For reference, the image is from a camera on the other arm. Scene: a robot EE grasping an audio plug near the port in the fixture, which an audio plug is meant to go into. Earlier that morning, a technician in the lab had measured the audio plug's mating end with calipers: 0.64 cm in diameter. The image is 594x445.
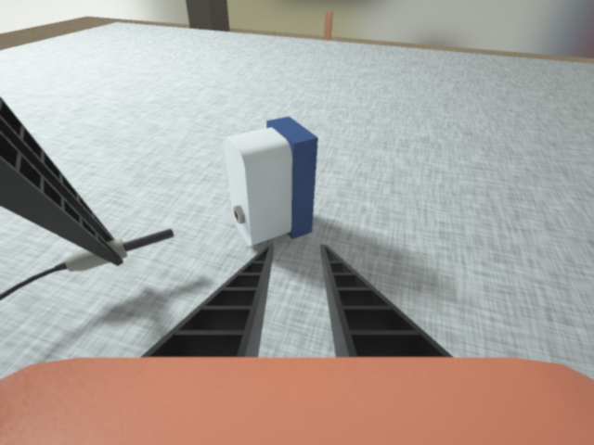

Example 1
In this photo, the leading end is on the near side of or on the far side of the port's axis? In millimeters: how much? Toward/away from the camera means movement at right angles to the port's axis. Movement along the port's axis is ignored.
Unclear from this view: somewhere between 2 mm to the near side and 11 mm to the far side. I'd look again from closer, or from another side.
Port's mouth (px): (236, 215)
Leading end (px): (173, 232)
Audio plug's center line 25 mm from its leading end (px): (132, 244)
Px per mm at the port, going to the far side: 0.3
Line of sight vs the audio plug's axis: 87°
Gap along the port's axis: 43 mm
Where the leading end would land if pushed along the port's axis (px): (234, 213)
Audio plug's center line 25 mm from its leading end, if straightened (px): (132, 244)
